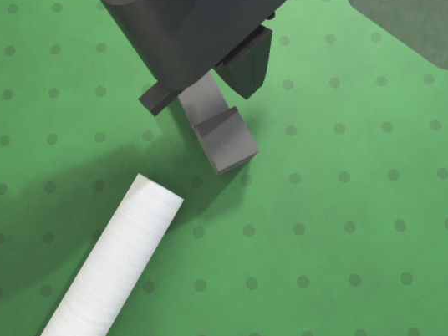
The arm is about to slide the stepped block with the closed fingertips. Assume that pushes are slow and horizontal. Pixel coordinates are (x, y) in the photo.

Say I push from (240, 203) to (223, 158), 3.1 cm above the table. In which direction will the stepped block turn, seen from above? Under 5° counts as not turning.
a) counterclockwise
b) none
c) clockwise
b
